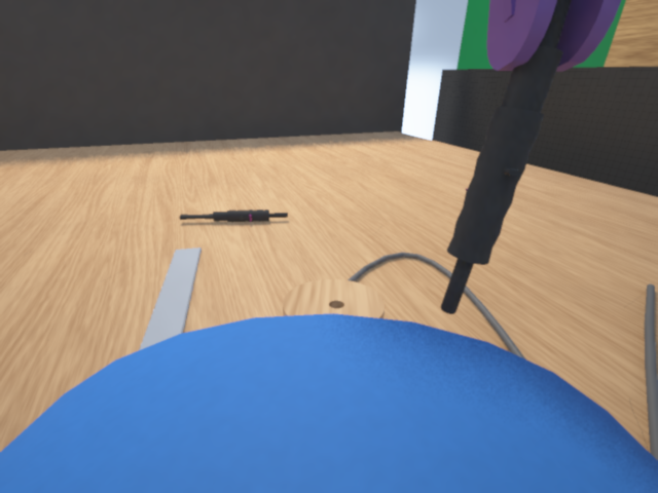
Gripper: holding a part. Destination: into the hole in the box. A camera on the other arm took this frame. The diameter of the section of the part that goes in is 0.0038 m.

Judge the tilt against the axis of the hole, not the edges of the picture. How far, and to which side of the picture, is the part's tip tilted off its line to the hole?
9.6° to the left
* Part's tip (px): [447, 310]
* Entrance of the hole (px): [336, 304]
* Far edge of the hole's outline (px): [338, 300]
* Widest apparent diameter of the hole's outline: 16 px
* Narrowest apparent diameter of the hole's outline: 8 px
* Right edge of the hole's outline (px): [344, 305]
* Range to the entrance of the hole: 8.7 cm
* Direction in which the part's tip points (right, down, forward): [-0.18, 0.92, 0.35]
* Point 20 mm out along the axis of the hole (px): [338, 229]
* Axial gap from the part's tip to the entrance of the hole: 0.4 mm
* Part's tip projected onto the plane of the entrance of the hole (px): [447, 312]
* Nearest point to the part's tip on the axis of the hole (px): [336, 302]
